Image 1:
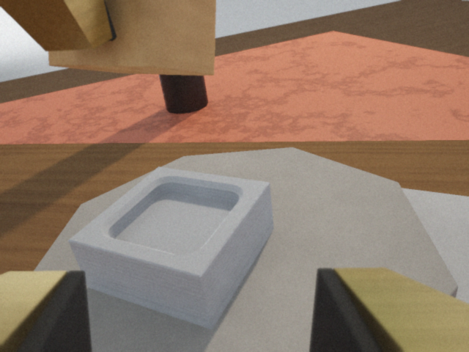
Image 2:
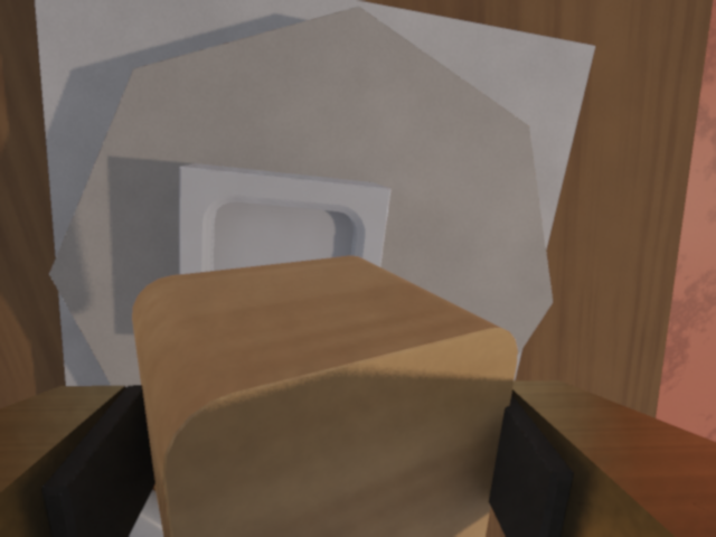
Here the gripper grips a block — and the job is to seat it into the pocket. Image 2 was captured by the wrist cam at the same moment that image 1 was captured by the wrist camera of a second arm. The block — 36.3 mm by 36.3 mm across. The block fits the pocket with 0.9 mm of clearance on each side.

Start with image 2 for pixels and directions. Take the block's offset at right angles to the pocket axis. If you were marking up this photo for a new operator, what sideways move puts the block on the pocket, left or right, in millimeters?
Right, 2 mm

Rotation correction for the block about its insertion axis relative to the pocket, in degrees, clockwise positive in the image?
+5

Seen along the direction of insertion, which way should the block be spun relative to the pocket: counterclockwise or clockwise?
It should be spun clockwise.

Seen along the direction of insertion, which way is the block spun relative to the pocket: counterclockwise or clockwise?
It's spun counterclockwise.

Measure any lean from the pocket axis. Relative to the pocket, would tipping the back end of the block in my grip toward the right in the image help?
No

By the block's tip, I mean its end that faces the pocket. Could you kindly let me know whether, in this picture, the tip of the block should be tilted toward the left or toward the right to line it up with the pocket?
The tip should be tilted toward the right.

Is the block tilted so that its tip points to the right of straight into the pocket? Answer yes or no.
no

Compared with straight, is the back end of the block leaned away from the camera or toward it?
Away from the camera
